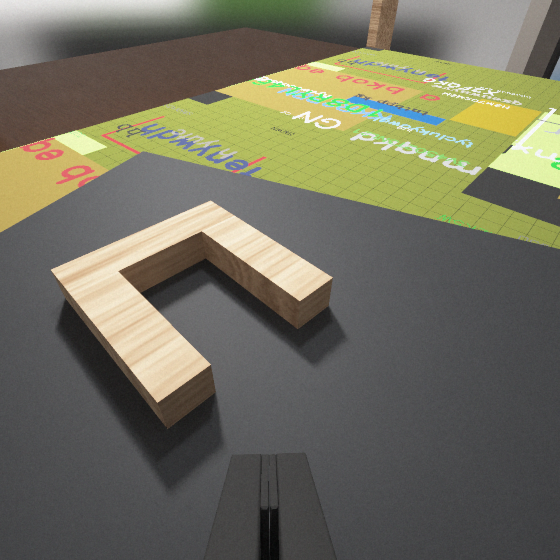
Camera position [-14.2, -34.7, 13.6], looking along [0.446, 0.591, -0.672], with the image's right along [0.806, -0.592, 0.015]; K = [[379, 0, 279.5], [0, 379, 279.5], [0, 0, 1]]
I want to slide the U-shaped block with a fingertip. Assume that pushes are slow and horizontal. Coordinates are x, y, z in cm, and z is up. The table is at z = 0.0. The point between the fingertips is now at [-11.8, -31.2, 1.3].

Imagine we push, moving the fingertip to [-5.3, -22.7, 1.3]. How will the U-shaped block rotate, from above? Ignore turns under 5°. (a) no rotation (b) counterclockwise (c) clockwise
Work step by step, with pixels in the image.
The push goes from [269, 488] to [277, 262].
In the image, it goes mostly up.
The center of mass is at [185, 280]. Projected to the push's height, it's at [184, 275].
The push's line passes right of the center of mass.
Pushing up, right of the center of mass, turns it counterclockwise.
Answer: b

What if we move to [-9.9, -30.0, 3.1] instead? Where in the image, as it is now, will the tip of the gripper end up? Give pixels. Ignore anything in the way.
[298, 395]

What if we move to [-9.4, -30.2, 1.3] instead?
[309, 419]

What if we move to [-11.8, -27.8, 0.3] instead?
[216, 418]

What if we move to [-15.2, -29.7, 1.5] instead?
[140, 514]
